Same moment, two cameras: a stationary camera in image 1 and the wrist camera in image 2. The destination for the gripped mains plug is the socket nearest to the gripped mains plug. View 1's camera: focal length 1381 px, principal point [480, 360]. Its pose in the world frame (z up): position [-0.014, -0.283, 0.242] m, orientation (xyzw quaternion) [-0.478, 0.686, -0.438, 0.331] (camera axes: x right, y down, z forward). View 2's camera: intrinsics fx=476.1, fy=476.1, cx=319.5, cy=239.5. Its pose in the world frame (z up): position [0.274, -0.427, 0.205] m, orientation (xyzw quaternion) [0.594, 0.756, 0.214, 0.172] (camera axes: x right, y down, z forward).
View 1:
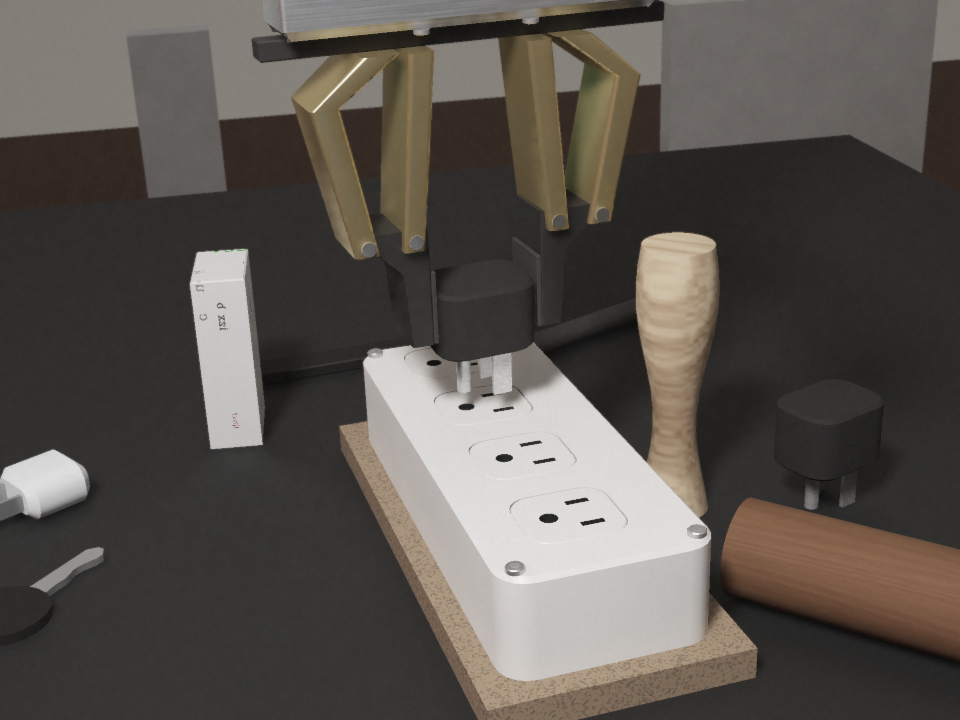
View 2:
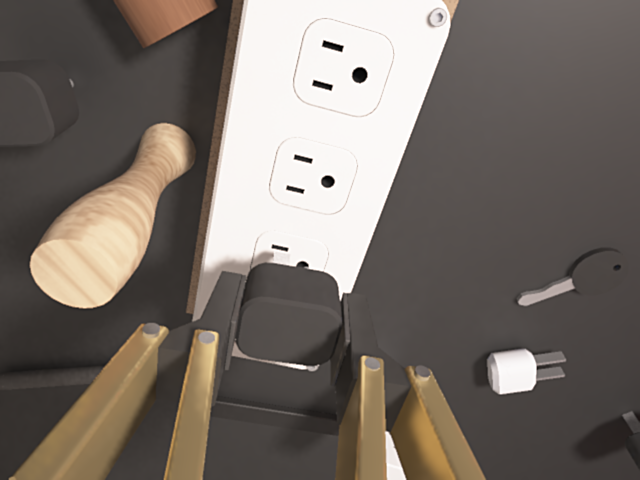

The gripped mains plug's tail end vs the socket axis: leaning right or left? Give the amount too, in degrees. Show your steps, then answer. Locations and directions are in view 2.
Tip at [292, 269]
30 mm back along its center line: [289, 316]
If it were straight, that would be at [287, 319]
The difference has a component of 1.7 px right
At about 2.91 px/mm, that's 1.7 / 2.91 = 0.6 mm
Its tail end leans asin(0.6 / 30) = 1° that way, so its tip points left
Answer: 1 deg right
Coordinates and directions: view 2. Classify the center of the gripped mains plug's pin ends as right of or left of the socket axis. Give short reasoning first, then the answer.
Tip at [292, 269], socket at [288, 263]
Gap along the axis ≈ 7.5 mm
Pushed straight in, it lands at [293, 258]
Its miss has a component of 3.9 px right
Scale that way ≈ 2.42 px/mm
Offset = 3.9 / 2.42 = 1.6 mm
Answer: Right
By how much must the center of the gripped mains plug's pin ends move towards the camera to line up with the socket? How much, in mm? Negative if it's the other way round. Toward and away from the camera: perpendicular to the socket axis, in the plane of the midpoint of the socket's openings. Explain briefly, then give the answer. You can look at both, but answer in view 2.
View 2: tip at [292, 269], socket at [288, 263]
View 1: tip at [481, 387], socket at [483, 404]
Let g be the gap along the axis, d the offset away from view 2's camera, and s the offset to the right in view 2
s ≈ 1.6 mm
In view 2 it looks 2.3 mm out along the axis: 0.57 g + 0.82 d - 0.01 s = 2.3
In view 1 it looks 5.6 mm out along the axis: 0.9 g + 0.39 d - 0.18 s = 5.6
Solving: g = 7.6 mm, d = -2.5 mm
Answer: -2.5
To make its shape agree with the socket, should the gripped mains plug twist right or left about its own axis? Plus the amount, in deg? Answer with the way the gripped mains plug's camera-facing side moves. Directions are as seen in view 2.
3 deg right
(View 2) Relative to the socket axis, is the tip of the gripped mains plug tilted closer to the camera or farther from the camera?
Farther
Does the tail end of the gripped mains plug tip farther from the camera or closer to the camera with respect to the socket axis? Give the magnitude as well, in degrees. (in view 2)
3 deg closer
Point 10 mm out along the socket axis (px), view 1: [482, 377]
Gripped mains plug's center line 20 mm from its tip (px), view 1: [479, 333]
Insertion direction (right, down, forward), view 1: [0.04, 0.92, 0.40]
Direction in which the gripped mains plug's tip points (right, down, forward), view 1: [0.03, 0.89, 0.45]
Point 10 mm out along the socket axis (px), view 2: [287, 277]
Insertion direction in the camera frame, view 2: [0.01, -0.53, 0.85]
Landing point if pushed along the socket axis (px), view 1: [481, 407]
